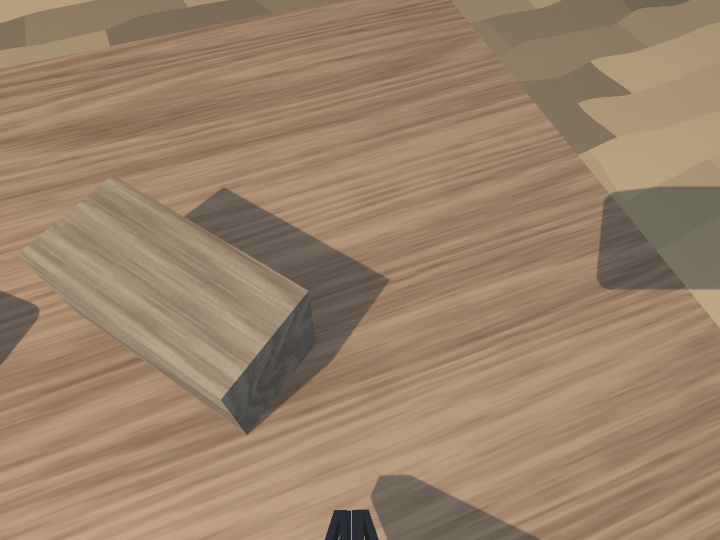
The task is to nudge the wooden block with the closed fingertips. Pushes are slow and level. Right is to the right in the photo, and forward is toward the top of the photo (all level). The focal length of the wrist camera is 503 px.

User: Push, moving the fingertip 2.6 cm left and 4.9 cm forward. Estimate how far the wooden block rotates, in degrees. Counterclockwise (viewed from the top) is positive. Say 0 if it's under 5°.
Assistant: 12

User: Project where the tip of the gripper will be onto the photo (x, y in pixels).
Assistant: (258, 322)

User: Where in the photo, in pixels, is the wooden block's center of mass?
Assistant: (178, 302)

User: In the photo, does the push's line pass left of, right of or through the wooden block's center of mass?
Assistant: Right of it

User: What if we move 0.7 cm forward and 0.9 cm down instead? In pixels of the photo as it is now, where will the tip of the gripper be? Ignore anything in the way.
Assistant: (351, 488)
